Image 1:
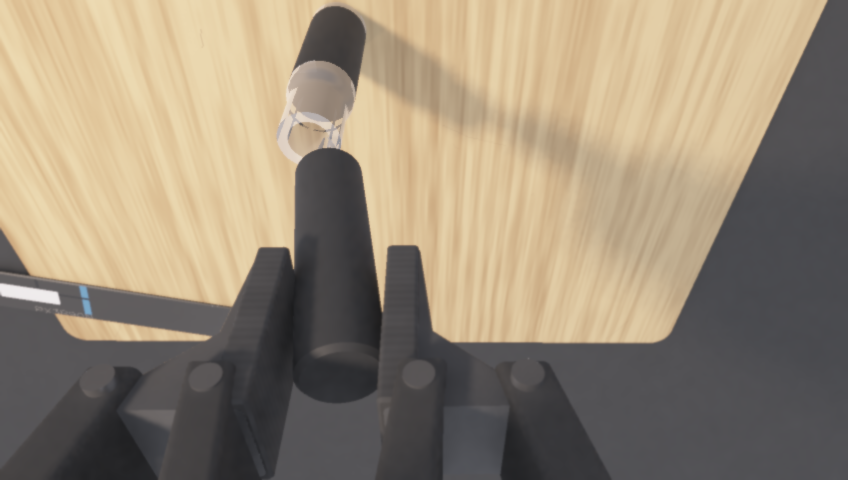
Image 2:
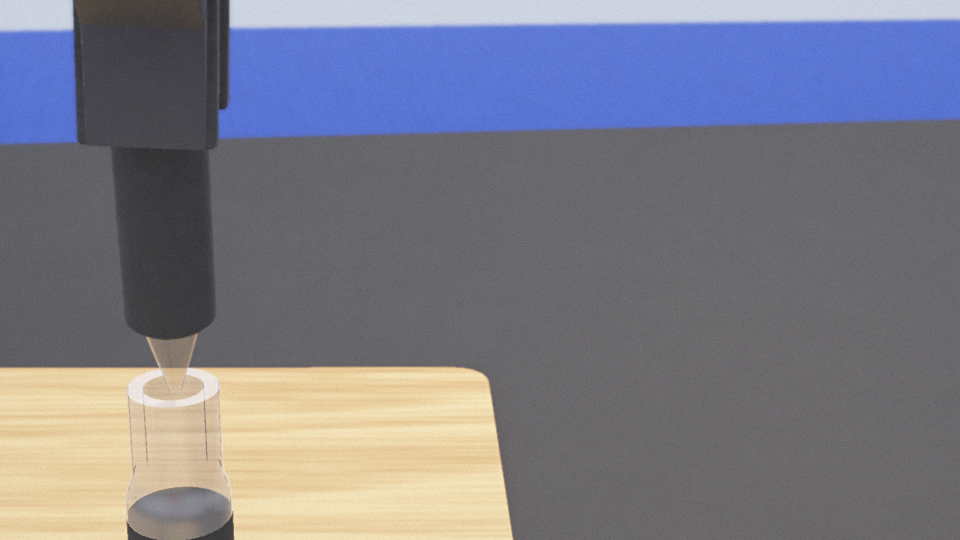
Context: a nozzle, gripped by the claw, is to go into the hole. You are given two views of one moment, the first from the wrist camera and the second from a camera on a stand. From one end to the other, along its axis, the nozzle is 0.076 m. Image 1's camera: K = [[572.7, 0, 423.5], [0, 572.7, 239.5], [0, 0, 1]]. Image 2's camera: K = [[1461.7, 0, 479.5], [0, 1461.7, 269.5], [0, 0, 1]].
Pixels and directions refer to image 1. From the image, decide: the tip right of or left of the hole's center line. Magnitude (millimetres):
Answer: right, 4.4 mm
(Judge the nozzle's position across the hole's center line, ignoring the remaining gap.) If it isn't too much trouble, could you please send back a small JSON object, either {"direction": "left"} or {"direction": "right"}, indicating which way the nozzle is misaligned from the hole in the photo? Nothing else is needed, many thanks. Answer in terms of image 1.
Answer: {"direction": "right"}
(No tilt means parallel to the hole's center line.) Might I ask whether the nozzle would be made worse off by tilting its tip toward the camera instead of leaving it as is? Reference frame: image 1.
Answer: No
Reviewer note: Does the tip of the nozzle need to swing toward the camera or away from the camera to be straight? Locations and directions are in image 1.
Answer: The tip needs to swing 4° toward the camera.
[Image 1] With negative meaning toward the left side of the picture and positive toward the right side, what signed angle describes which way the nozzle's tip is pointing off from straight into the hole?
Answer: -8°
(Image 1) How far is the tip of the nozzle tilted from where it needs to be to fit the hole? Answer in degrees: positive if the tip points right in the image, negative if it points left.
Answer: -8°
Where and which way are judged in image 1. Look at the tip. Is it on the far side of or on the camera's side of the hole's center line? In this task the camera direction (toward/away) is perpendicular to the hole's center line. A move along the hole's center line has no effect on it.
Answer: camera's side
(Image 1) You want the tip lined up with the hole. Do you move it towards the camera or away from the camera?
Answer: away
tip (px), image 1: [326, 140]
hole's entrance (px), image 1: [309, 140]
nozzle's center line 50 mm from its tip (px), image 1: [335, 271]
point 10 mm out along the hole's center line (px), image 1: [303, 161]
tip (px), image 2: [175, 390]
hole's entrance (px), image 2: [173, 387]
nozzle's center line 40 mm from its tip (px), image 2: [163, 196]
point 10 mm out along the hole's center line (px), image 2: [170, 338]
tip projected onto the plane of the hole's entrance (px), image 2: [176, 398]
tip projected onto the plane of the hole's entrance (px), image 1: [327, 137]
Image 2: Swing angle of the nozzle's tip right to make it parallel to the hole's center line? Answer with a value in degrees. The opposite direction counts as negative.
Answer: -1
